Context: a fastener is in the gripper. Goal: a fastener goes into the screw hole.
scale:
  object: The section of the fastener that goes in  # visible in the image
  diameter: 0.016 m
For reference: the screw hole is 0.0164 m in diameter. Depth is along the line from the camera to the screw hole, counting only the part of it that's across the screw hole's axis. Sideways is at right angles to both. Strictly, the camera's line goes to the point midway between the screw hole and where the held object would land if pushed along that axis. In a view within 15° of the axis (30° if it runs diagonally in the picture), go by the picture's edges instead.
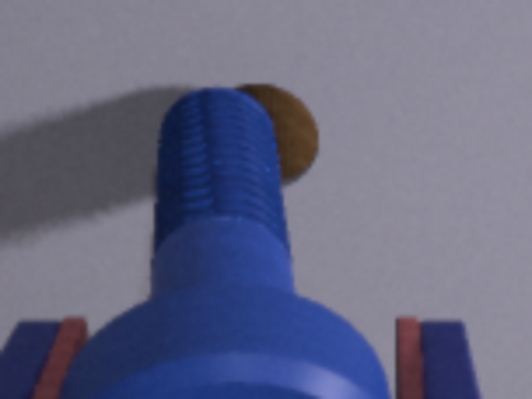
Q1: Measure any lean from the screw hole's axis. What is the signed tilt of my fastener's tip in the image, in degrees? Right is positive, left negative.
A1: -10°

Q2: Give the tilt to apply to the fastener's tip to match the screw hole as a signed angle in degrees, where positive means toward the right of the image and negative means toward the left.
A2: +10°
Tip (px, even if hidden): (216, 137)
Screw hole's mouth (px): (260, 138)
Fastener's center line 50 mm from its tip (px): (226, 375)
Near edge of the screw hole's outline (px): (278, 87)
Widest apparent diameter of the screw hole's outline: 117 px
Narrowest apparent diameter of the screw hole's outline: 104 px
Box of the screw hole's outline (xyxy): [202, 83, 318, 190]
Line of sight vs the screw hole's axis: 26°
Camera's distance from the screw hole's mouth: 14.5 cm
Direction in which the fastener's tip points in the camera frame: [-0.13, -0.59, 0.80]
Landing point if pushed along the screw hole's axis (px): (221, 126)
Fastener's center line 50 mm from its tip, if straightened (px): (134, 361)
